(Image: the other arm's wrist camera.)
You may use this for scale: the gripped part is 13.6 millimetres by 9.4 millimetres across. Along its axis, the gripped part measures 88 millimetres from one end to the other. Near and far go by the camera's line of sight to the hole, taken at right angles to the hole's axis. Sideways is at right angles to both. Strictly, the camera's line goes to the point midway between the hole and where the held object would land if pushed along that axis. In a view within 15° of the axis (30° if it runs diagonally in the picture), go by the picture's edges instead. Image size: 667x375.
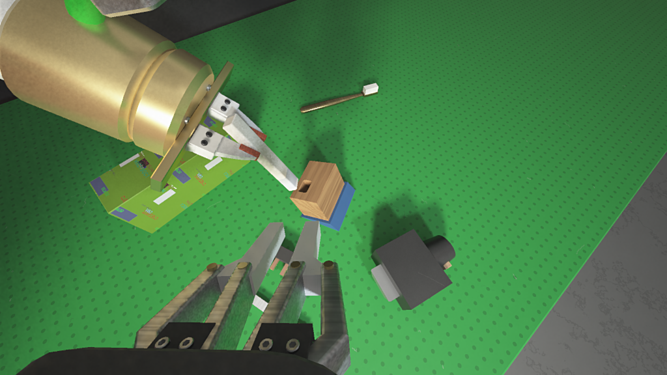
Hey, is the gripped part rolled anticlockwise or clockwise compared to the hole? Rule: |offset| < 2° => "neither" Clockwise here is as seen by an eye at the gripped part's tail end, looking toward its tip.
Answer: anticlockwise
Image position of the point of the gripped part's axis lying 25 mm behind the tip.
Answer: (279, 170)
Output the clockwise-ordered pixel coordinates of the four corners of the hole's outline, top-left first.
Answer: (303, 180), (311, 181), (305, 192), (298, 190)
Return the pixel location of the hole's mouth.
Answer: (304, 186)
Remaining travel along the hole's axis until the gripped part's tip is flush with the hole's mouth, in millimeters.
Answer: 11 mm
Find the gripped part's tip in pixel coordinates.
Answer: (293, 184)
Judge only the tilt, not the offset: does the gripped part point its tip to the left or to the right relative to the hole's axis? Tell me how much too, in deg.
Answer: 6° right
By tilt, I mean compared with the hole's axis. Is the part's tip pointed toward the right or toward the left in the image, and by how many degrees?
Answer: Toward the right, 6°
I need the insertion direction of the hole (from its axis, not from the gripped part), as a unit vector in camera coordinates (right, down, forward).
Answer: [0.30, 0.56, 0.77]
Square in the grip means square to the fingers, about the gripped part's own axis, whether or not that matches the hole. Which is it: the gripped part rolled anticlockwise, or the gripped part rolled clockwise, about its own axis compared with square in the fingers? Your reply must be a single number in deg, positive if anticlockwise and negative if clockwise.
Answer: 4
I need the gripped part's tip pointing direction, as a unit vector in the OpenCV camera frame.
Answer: [0.41, 0.53, 0.74]
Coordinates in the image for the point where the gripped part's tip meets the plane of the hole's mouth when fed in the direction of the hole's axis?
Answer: (298, 190)
